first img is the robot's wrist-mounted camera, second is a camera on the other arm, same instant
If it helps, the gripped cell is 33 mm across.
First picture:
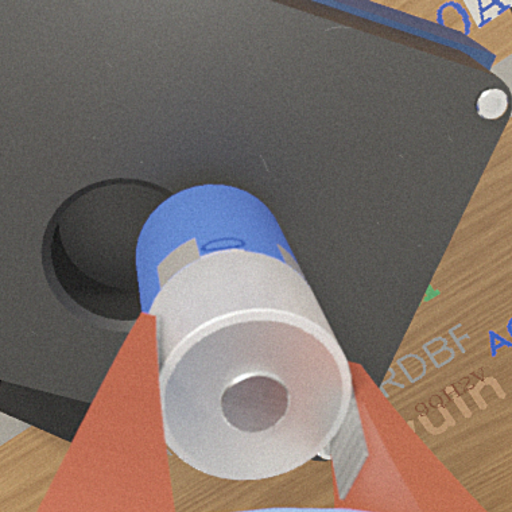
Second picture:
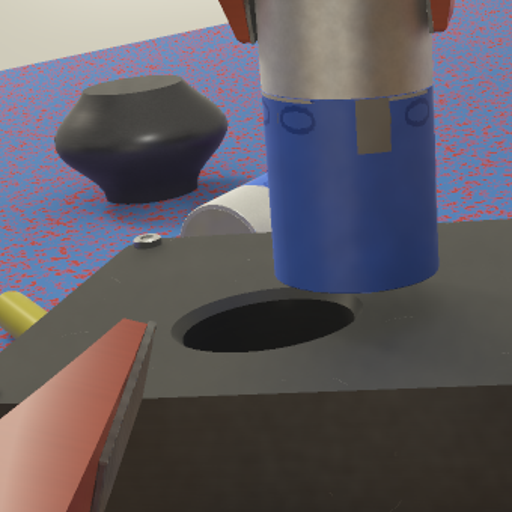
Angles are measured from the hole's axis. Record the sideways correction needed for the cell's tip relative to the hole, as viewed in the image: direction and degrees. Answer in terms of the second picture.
Right, 4°

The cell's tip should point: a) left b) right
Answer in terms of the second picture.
b

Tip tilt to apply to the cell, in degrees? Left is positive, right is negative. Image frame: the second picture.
-4°

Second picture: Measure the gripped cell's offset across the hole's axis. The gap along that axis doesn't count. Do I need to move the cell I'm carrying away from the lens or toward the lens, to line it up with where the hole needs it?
I need to move it toward the lens.

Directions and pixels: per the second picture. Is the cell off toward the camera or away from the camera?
away from the camera

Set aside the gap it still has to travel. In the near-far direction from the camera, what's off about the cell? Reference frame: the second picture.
It's too far from the camera.

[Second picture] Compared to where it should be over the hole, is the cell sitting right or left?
right

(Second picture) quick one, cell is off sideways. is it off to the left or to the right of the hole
to the right

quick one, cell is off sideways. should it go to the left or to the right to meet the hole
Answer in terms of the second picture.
to the left
